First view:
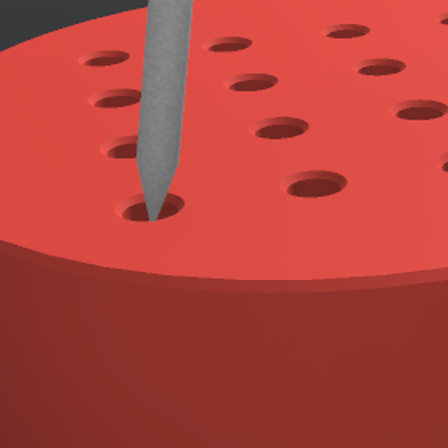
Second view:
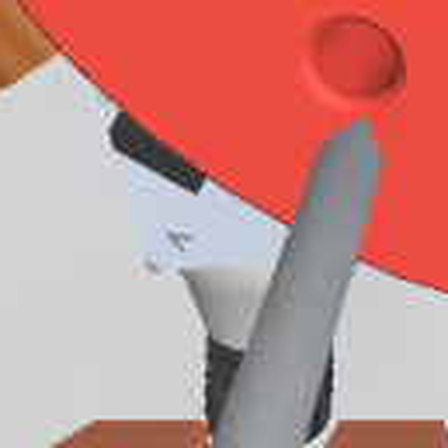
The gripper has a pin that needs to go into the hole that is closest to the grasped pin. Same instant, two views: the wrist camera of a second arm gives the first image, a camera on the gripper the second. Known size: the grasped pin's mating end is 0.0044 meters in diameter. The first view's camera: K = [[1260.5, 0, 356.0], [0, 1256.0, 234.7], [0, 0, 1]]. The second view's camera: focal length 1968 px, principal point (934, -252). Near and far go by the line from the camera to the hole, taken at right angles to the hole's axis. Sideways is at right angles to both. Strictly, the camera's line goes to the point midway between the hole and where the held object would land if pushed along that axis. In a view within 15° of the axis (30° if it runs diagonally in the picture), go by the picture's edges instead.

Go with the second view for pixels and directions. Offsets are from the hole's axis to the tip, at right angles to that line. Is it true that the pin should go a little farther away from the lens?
No
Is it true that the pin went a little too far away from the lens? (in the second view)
Yes
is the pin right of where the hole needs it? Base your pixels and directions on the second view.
yes
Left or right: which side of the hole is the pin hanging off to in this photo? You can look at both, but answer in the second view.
right
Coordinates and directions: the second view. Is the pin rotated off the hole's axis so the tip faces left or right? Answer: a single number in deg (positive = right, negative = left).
-6
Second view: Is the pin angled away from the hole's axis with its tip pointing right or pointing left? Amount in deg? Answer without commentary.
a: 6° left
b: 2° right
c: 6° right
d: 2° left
a
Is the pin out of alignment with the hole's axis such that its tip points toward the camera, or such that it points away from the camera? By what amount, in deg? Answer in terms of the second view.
away, 10°
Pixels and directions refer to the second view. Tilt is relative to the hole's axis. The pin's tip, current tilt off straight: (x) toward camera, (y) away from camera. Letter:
y
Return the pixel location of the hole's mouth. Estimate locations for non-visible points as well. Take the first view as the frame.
(149, 206)
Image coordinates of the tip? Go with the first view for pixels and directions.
(152, 220)
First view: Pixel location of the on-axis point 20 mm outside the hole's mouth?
(128, 27)
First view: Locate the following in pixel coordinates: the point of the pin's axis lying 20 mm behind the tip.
(168, 33)
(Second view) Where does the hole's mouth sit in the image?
(352, 65)
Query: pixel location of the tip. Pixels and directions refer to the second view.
(361, 122)
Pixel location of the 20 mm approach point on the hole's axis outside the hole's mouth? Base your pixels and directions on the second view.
(247, 222)
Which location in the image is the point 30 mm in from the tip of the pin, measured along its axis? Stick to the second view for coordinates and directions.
(289, 346)
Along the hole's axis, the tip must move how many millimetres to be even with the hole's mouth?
0 mm
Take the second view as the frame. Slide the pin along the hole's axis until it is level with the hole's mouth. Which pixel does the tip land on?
(362, 120)
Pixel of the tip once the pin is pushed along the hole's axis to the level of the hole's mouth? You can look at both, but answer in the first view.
(152, 222)
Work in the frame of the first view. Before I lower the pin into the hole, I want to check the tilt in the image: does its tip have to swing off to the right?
Yes
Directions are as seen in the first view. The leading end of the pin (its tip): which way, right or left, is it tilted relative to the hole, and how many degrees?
Left, 10°
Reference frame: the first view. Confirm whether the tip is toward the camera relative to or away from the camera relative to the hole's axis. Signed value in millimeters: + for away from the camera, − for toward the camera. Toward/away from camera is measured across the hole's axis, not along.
-4
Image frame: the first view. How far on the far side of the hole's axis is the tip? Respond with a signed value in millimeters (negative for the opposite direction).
-4
